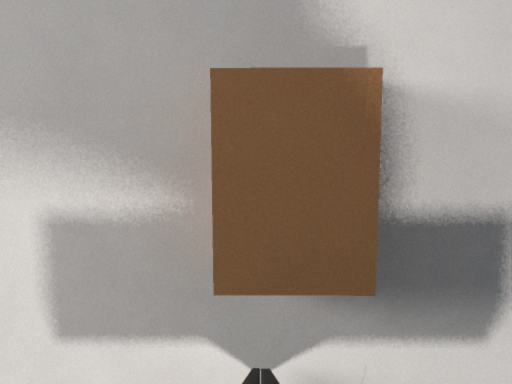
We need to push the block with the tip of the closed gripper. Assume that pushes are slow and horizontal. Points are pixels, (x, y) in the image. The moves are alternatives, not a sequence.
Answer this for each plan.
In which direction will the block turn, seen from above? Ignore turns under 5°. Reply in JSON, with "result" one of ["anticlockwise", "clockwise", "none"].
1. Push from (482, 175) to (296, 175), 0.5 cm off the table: {"result": "none"}
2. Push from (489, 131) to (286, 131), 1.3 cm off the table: {"result": "anticlockwise"}
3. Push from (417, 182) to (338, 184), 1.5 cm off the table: {"result": "none"}
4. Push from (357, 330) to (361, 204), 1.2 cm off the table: {"result": "anticlockwise"}
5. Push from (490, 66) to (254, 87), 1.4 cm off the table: {"result": "anticlockwise"}
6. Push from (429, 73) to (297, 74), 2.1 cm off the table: {"result": "anticlockwise"}
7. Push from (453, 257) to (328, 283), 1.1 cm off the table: {"result": "clockwise"}
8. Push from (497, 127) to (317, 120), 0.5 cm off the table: {"result": "anticlockwise"}
